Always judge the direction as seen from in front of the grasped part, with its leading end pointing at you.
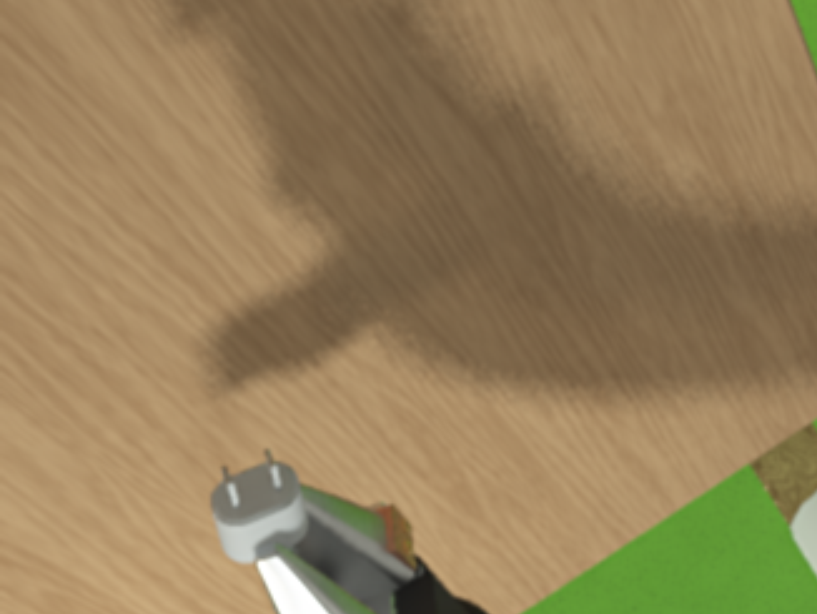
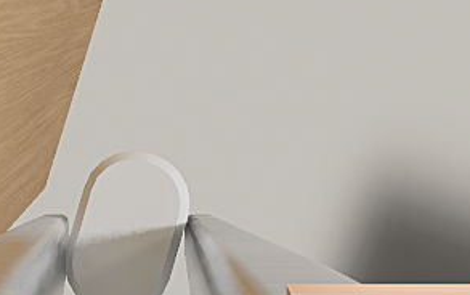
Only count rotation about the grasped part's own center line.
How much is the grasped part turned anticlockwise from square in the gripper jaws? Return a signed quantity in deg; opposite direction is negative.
+16
